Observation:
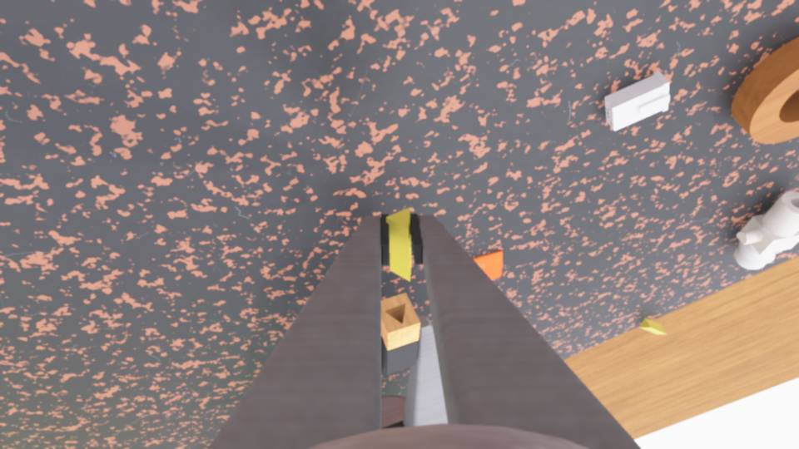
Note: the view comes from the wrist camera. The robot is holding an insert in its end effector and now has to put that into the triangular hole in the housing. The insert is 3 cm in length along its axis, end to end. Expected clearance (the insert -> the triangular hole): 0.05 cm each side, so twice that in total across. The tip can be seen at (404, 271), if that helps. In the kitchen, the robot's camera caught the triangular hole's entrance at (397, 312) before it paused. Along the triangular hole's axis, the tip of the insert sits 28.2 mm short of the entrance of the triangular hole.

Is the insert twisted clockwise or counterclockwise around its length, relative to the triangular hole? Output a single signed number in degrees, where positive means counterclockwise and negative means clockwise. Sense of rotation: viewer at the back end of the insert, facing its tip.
5

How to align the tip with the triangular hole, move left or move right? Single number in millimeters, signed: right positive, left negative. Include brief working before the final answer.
Tip at (404, 271), triangular hole at (397, 312)
Gap along the axis ≈ 28.2 mm
Pushed straight in, it lands at (401, 316)
Its miss has a component of 4.5 px right
Scale that way ≈ 2.67 px/mm
Offset = 4.5 / 2.67 = 1.7 mm
=> -1.7

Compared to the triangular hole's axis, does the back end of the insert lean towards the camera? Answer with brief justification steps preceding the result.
Tip at (404, 271)
30 mm back along its center line: (401, 217)
If it were straight, that would be at (407, 209)
The difference has a component of 8.1 px towards the camera
At about 2.5 px/mm, that's 8.1 / 2.5 = 3.2 mm
Its back end leans asin(3.2 / 30) = 6° that way, so its tip points away from the camera
=> Yes

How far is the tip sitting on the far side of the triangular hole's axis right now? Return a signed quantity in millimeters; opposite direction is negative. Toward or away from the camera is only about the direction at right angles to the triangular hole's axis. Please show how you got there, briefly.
Tip at (404, 271), triangular hole at (397, 312)
Gap along the axis ≈ 28.2 mm
Pushed straight in, it lands at (401, 316)
Its miss has a component of 4.2 px towards the camera
Scale that way ≈ 2.28 px/mm
Offset = 4.2 / 2.28 = 1.8 mm
=> -1.8

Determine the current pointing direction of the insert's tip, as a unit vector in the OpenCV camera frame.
[0.04, 0.59, 0.81]

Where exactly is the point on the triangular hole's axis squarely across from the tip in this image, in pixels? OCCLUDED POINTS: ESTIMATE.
(399, 266)

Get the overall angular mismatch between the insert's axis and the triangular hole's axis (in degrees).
7°
